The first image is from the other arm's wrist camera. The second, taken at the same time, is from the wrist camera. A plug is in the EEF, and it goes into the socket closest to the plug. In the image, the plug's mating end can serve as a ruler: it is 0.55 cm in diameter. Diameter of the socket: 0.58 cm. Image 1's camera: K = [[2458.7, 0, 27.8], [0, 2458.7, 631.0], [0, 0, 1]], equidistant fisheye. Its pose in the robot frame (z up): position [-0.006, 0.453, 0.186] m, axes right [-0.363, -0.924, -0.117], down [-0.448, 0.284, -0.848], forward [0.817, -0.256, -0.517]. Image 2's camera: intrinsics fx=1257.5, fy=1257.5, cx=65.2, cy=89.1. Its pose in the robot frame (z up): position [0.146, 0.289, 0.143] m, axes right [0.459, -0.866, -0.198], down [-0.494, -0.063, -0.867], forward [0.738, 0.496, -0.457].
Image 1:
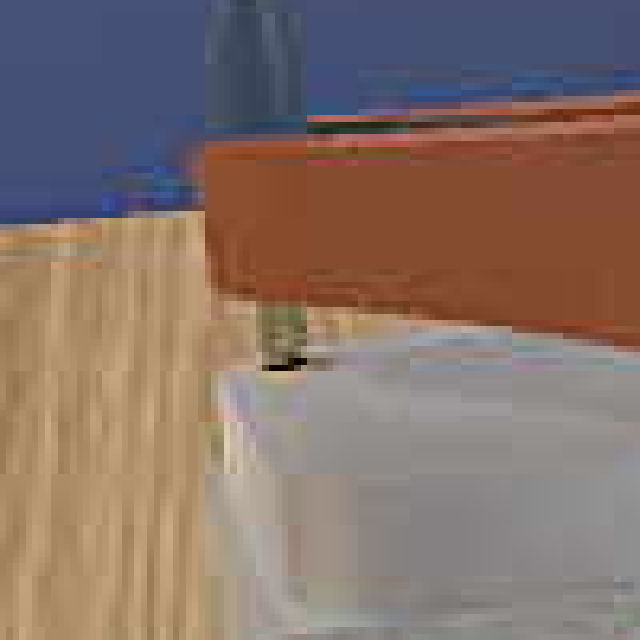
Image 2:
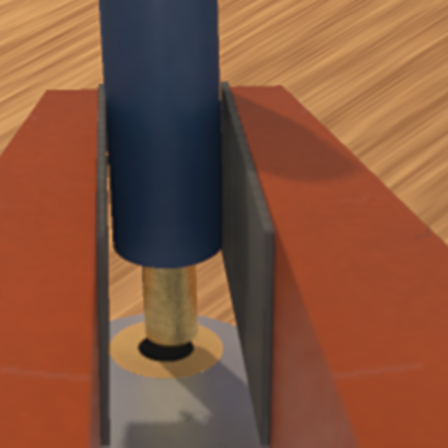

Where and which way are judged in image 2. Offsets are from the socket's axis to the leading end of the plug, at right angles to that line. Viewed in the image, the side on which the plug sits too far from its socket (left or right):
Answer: Right

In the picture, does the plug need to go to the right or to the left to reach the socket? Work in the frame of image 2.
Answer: It needs to go to the left.

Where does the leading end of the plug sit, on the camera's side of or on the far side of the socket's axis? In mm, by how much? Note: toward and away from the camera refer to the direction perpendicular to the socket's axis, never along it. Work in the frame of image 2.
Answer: far side, 0.2 mm

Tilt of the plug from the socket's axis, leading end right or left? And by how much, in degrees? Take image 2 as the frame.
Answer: right, 1°

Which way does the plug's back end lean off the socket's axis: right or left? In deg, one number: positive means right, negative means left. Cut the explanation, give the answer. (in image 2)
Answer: -1

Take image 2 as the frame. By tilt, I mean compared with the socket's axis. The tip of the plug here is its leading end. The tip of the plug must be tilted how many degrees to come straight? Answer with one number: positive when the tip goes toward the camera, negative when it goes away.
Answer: +2°

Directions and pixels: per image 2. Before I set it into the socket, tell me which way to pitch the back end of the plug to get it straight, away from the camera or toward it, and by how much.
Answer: Away from the camera by 2°
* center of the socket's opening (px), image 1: (284, 365)
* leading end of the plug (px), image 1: (285, 355)
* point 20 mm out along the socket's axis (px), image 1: (265, 200)
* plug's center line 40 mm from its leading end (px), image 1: (251, 21)
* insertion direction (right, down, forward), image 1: [0.13, 0.94, 0.32]
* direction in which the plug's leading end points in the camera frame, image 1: [0.12, 0.93, 0.35]
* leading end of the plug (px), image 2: (171, 337)
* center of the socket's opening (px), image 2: (165, 347)
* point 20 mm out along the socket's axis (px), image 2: (162, 167)
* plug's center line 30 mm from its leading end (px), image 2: (160, 61)
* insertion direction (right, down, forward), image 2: [0.04, 0.95, 0.32]
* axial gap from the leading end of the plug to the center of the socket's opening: 1.1 mm
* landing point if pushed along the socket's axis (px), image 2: (171, 346)
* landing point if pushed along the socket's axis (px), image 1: (286, 364)

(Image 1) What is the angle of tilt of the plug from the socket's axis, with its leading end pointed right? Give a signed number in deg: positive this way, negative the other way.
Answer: -1
